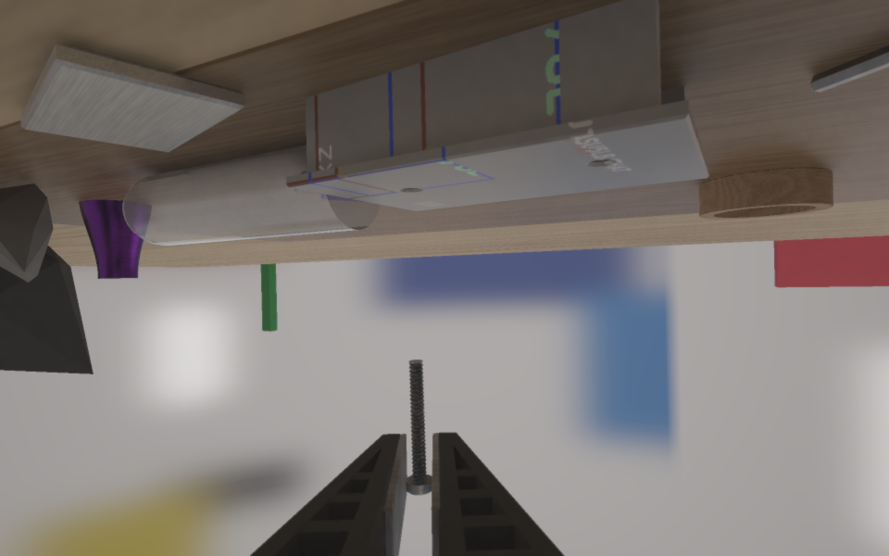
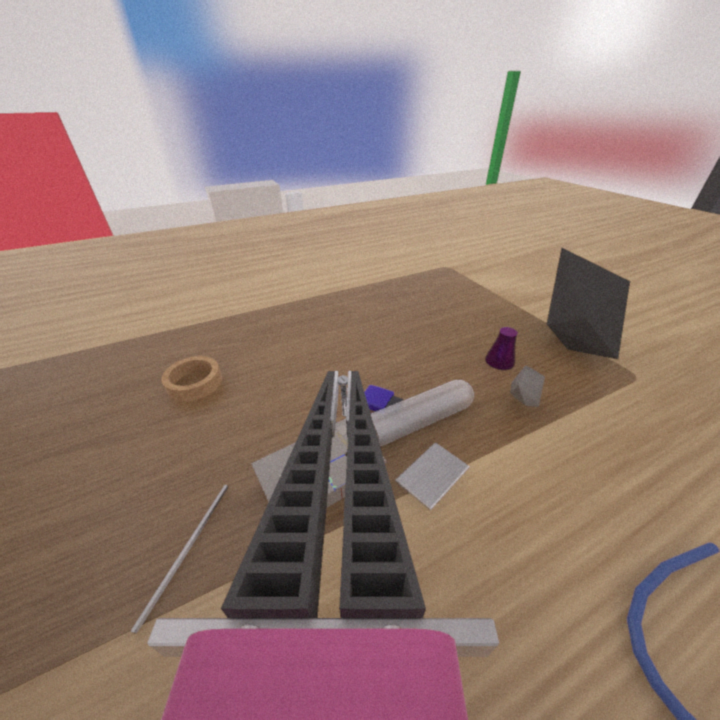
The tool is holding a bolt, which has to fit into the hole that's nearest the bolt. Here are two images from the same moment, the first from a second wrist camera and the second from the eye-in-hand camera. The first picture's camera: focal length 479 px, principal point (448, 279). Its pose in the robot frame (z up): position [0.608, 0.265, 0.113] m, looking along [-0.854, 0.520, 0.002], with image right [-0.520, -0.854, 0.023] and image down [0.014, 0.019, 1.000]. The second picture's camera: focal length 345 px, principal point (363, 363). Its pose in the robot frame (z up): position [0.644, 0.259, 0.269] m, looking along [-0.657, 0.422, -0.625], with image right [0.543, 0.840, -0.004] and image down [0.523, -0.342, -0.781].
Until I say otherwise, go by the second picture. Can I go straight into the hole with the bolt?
Yes. It's lined up and straight, so slide it straight in.
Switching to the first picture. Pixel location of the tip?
(415, 360)
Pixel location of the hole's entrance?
(411, 190)
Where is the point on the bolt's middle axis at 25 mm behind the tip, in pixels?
(419, 484)
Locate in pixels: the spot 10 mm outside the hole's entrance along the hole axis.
(412, 239)
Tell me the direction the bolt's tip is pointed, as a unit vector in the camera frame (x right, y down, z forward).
[-0.03, -1.00, 0.00]
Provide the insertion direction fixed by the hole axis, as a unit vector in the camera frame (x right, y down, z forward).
[-0.02, -1.00, 0.00]
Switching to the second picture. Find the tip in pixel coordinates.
(345, 414)
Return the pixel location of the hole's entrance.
(347, 453)
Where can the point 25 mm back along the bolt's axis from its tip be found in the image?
(343, 380)
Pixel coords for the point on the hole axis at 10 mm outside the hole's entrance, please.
(346, 443)
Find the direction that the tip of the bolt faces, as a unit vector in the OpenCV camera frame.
[0.01, 0.78, 0.63]
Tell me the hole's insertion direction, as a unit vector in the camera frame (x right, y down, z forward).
[0.00, 0.78, 0.62]
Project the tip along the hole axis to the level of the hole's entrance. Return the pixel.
(347, 453)
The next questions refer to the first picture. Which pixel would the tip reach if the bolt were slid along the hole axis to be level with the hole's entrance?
(411, 190)
